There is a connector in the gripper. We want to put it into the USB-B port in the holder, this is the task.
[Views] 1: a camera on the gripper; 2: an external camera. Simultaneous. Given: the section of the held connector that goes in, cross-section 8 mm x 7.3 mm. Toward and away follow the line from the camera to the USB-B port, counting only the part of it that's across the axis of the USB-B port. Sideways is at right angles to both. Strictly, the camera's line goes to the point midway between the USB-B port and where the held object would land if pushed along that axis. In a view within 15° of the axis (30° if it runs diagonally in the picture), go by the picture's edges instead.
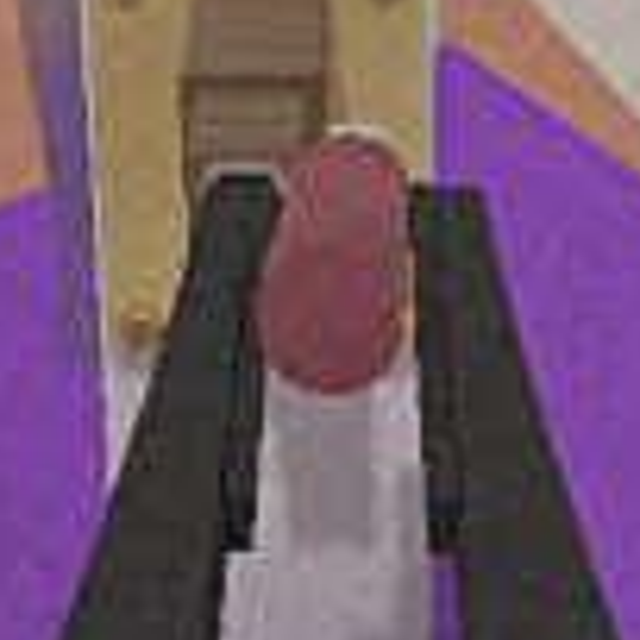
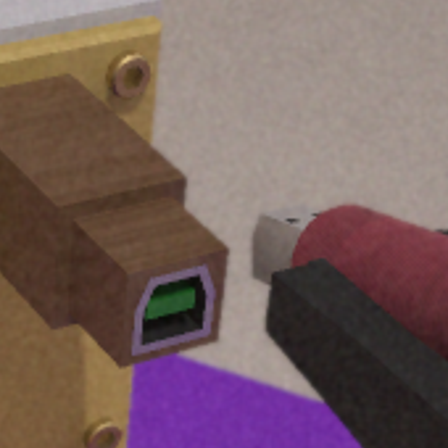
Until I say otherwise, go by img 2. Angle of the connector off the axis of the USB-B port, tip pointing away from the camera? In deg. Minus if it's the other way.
+14
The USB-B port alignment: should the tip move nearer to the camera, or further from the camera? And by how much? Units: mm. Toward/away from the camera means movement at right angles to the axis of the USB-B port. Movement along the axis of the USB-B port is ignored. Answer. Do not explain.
Nearer, 4 mm
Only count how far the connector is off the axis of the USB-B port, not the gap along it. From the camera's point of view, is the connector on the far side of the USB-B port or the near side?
The far side
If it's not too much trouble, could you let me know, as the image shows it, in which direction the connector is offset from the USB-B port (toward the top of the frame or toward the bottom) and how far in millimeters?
Toward the top of the frame, 14 mm
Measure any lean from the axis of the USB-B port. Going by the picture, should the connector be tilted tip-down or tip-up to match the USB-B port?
tip-up
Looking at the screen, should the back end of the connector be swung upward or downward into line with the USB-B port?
downward
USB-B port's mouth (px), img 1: x=244, y=201
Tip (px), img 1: x=355, y=157
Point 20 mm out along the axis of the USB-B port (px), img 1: x=231, y=323
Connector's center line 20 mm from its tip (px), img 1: x=346, y=219
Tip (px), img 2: x=280, y=239
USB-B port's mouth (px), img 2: x=174, y=308
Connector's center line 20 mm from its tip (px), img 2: x=378, y=279
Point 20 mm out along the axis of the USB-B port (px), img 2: x=268, y=401
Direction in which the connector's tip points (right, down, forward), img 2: [-0.41, -0.39, 0.82]
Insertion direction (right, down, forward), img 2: [-0.46, -0.62, 0.63]
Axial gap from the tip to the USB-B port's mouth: 1 mm
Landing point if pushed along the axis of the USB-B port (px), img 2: x=274, y=234
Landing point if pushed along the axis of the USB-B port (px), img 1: x=355, y=150
